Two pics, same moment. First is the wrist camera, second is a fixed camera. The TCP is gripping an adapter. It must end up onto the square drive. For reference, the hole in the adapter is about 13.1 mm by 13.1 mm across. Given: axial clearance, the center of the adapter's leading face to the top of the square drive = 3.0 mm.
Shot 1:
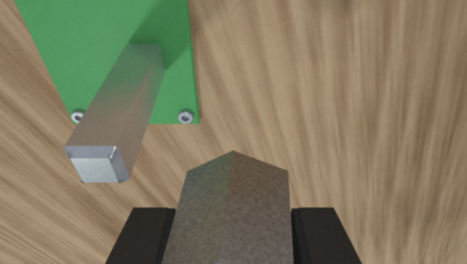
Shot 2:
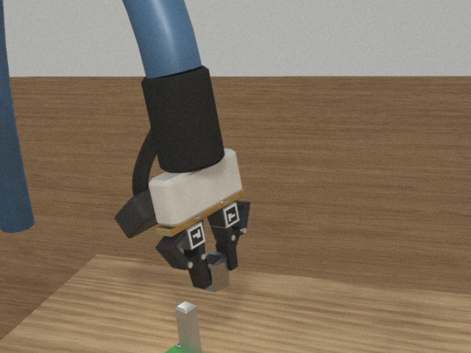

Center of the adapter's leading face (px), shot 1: [239, 188]
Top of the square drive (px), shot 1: [95, 170]
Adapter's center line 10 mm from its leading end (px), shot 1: [235, 226]
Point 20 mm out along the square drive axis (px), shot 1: [58, 252]
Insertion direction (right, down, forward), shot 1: [0.00, -0.67, 0.74]
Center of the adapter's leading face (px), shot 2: [215, 283]
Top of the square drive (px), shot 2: [185, 305]
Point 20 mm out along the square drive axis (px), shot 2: [182, 283]
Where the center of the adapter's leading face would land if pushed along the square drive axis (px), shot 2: [216, 286]
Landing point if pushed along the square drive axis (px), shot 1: [239, 178]
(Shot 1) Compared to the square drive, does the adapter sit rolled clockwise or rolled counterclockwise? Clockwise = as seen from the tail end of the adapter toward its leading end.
Counterclockwise
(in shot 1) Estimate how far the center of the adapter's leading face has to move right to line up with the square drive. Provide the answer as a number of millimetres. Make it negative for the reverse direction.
-34
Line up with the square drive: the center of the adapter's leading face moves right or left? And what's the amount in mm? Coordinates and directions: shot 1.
34 mm left
